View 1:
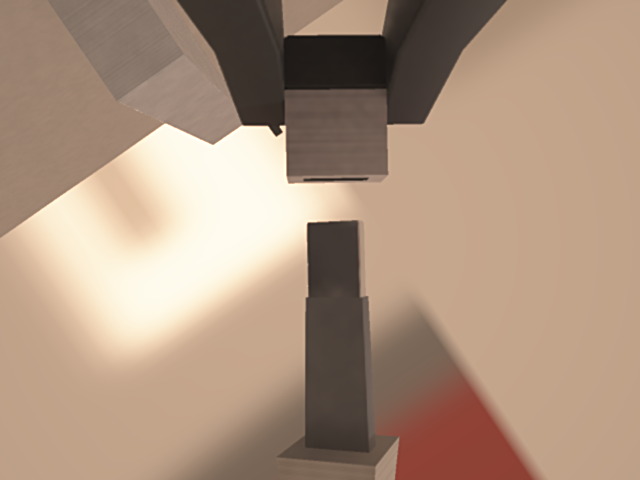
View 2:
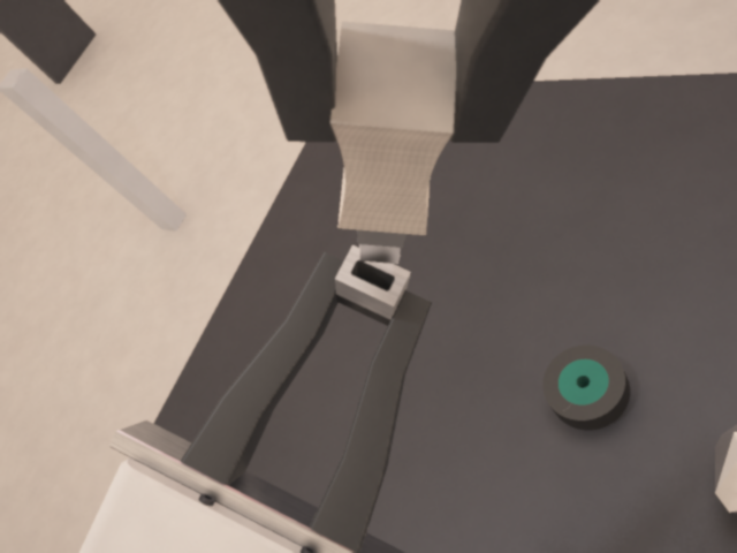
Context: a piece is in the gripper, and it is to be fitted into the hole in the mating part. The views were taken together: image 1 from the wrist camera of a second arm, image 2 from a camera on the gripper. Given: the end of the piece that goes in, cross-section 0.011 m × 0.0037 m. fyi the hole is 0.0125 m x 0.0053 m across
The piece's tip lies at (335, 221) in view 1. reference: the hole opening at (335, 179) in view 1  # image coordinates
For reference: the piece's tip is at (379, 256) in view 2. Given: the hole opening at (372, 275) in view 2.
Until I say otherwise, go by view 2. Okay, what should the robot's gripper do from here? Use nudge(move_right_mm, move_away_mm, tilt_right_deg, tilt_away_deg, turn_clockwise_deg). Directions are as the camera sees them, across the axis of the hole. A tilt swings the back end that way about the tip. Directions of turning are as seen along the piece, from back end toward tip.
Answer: nudge(-1.4, -3.2, 0, 0, 21)

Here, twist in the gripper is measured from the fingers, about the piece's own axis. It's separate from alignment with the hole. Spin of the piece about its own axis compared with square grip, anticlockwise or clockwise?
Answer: clockwise

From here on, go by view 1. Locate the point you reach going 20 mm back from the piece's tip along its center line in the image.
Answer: (337, 323)

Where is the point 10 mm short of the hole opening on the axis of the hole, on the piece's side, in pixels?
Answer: (336, 231)

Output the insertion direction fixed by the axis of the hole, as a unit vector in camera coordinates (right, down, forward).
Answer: [-0.02, -1.00, 0.02]

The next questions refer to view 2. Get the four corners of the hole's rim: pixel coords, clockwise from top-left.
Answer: (357, 258), (396, 276), (388, 292), (349, 274)

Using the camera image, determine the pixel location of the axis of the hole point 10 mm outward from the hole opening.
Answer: (373, 264)

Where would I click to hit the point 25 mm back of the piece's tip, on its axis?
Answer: (382, 223)

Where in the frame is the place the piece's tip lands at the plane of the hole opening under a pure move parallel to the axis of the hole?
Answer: (378, 265)

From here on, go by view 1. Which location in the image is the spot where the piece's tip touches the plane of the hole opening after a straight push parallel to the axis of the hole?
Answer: (334, 181)

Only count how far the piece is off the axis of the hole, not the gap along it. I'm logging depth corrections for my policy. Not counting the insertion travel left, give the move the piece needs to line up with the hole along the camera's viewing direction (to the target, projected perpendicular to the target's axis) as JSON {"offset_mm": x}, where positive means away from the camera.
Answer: {"offset_mm": -3.5}
